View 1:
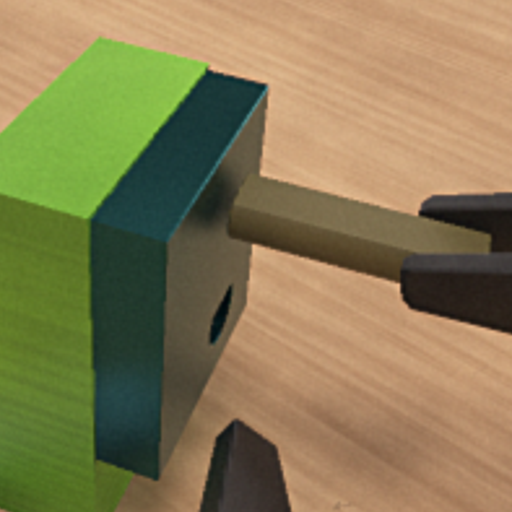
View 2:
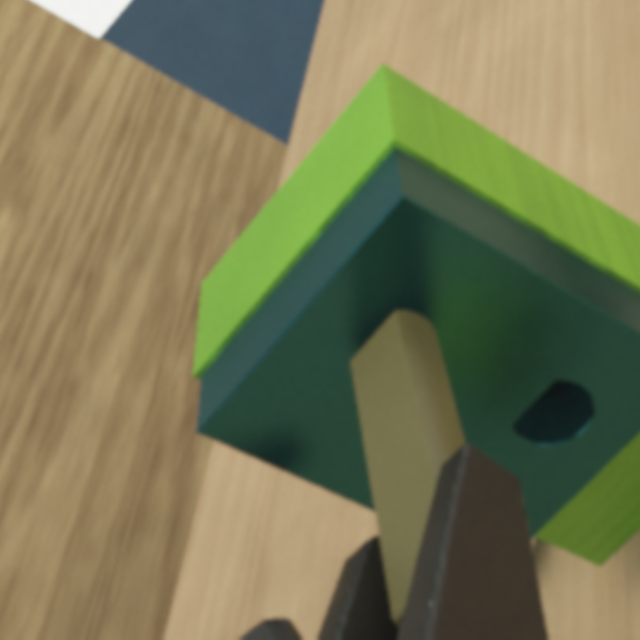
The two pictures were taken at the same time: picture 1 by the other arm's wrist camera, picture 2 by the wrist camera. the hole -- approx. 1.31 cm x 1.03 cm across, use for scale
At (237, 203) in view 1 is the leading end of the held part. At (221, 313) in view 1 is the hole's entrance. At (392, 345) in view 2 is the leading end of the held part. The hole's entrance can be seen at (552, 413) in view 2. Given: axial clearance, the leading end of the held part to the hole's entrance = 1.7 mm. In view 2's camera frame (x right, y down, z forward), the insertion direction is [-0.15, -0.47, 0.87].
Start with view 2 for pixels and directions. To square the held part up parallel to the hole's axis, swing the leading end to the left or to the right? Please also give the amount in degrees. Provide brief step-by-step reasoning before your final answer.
Leading end at (392, 345)
30 mm back along its center line: (426, 500)
If it were straight, that would be at (410, 506)
The difference has a component of 16.5 px to the right
At about 8.2 px/mm, that's 16.5 / 8.2 = 2.0 mm
Its rear end leans asin(2.0 / 30) = 4° that way, so its leading end points to the left
Answer: right, 4°
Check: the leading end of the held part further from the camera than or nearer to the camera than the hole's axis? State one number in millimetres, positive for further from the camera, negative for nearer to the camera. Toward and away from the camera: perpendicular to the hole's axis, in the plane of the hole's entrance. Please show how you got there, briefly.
View 2: leading end at (392, 345), hole at (552, 413)
View 1: leading end at (237, 203), hole at (221, 313)
Let g be the gap along the axis, d the offset away from view 2's camera, and s the offset to the right in view 2
s ≈ -21.4 mm
In view 2 it looks -14.9 mm out along the axis: 0.71 g + 0.71 d + 0.05 s = -14.9
In view 1 it looks -19.9 mm across the axis (down is positive): 1.0 d - 0.06 s = -19.9
Solving: g = 1.7 mm, d = -21.2 mm
Answer: -21.2
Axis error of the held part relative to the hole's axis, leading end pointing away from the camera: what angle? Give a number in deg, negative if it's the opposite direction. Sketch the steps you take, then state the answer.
If it were straight, the held part would be seen about 41° from end-on
It's seen about 39° from end-on
Its rear end leans 41 - 39 = 2° nearer to the camera, so its leading end points further from the camera
Answer: 2
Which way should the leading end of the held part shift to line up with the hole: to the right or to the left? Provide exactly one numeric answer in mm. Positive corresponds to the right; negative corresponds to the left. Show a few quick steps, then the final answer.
Leading end at (392, 345), hole at (552, 413)
Gap along the axis ≈ 1.7 mm
Pushed straight in, it lands at (391, 337)
Its miss has a component of 143.3 px to the left
Scale that way ≈ 6.68 px/mm
Offset = 143.3 / 6.68 = 21.5 mm
Answer: 21.5
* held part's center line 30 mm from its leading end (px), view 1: (398, 245)
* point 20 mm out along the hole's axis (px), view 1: (315, 342)
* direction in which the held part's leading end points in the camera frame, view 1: [-0.96, -0.24, 0.17]
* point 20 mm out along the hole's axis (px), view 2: (579, 514)
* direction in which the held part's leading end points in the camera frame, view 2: [-0.21, -0.44, 0.87]
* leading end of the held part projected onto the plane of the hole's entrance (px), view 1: (228, 201)
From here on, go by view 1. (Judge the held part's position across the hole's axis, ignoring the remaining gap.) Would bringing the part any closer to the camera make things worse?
Yes
